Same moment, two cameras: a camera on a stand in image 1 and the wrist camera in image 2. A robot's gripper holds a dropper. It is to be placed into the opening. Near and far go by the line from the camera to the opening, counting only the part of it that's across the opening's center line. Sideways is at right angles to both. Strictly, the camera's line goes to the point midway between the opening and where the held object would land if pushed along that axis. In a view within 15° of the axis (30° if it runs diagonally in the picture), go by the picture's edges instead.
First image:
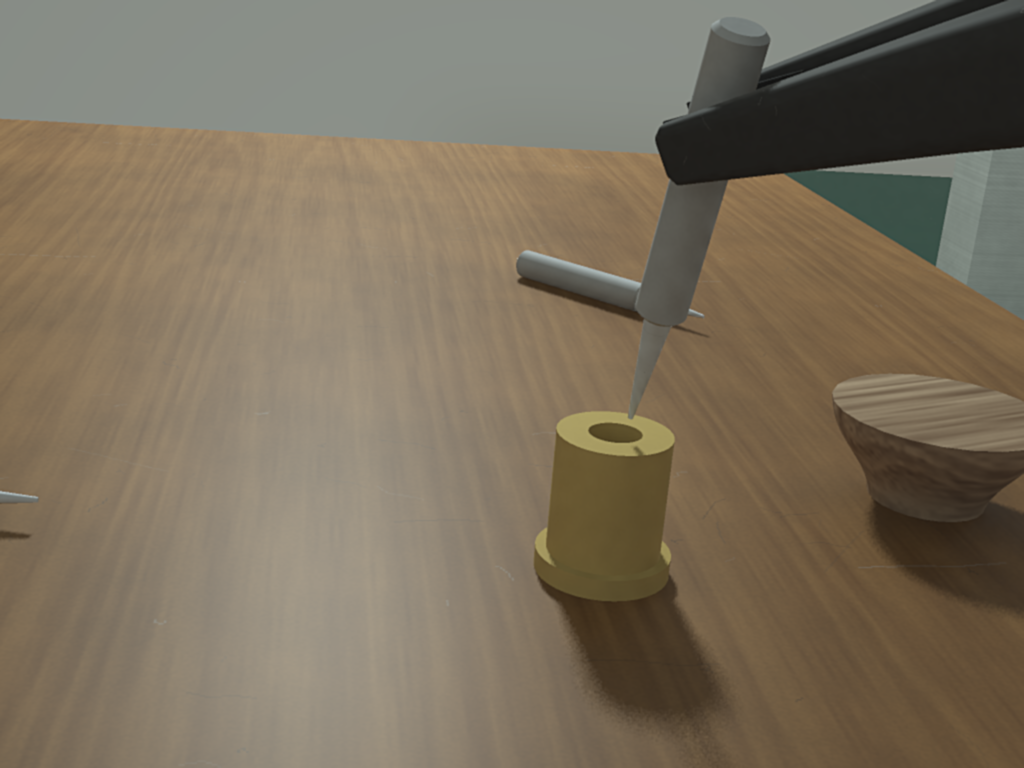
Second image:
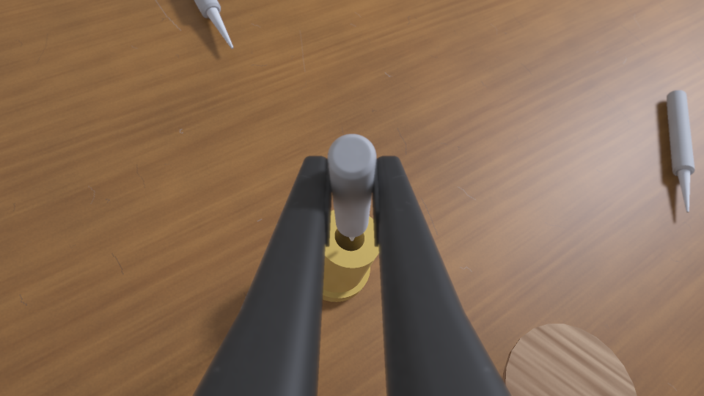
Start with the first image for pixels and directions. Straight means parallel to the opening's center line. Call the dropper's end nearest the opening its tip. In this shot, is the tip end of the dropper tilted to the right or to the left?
It's tilted to the left.
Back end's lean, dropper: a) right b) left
a
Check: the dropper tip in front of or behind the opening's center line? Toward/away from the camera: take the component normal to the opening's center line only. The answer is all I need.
In front
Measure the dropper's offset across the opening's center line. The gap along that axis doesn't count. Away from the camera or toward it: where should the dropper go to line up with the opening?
Away from it
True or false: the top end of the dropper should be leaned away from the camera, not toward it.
True
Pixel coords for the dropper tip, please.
x=630, y=417
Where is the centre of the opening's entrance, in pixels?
x=615, y=432
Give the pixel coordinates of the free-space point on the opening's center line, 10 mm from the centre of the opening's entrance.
x=621, y=380
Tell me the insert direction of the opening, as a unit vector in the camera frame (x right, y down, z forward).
[-0.07, 0.94, 0.34]
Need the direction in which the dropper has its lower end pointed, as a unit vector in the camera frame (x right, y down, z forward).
[-0.17, 0.79, 0.59]
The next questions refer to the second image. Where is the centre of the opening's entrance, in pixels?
x=349, y=236
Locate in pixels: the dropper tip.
x=352, y=239
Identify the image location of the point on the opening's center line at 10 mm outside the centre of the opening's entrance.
x=356, y=223
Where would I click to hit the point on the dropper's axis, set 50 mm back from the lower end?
x=352, y=192
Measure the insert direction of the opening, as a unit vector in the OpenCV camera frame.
[-0.21, 0.48, 0.85]
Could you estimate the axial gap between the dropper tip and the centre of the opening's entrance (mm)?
3.6 mm
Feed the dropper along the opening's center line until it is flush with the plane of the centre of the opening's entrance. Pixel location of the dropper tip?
x=349, y=244
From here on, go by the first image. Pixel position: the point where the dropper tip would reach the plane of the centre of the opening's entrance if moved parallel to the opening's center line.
x=628, y=436
